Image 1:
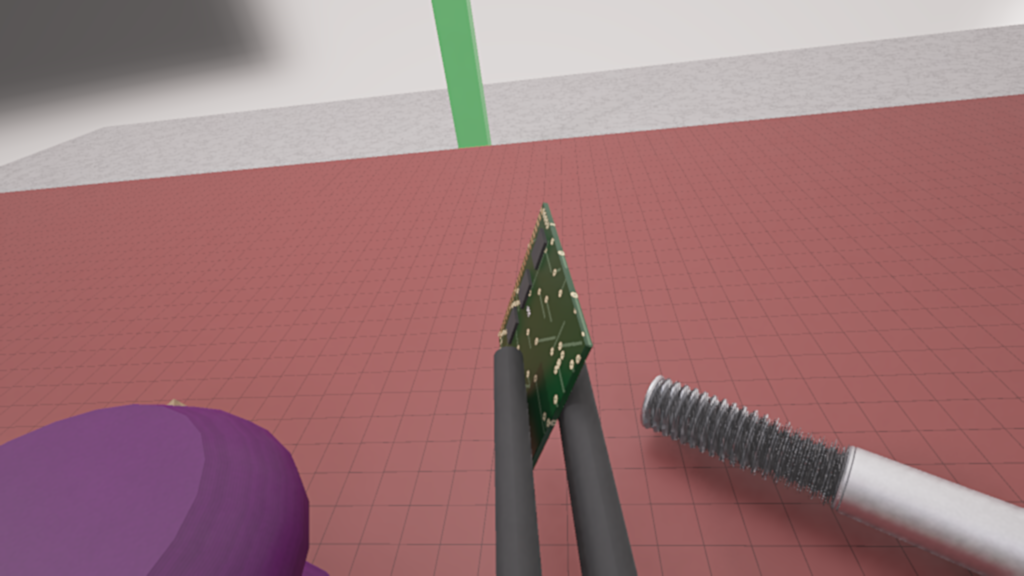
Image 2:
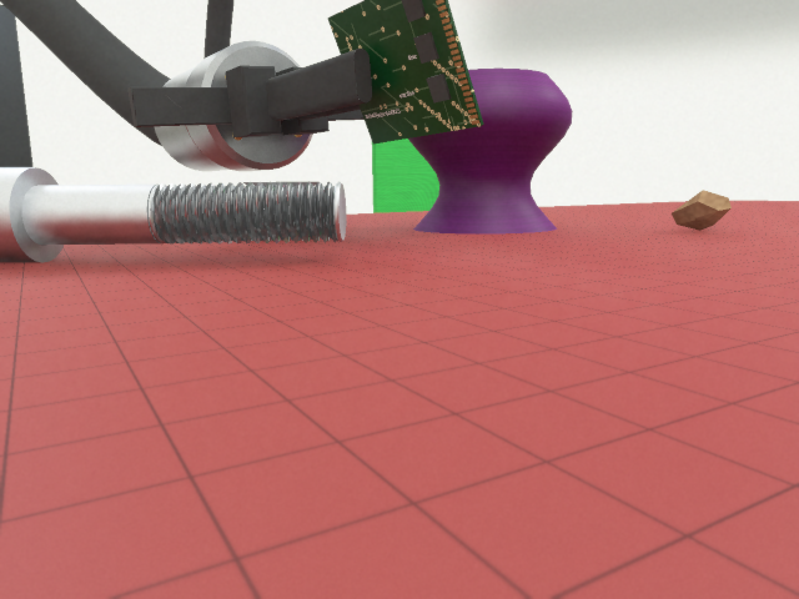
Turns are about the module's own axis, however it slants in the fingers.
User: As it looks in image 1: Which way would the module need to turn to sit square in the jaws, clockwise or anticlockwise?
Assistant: Anticlockwise
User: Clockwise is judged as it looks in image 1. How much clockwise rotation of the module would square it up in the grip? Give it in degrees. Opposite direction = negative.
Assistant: -18.1
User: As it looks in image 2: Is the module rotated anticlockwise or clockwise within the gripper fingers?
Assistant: Anticlockwise
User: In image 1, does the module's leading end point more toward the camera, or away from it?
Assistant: Away
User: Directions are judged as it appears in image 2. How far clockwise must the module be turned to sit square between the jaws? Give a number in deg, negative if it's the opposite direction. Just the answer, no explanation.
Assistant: 18.1
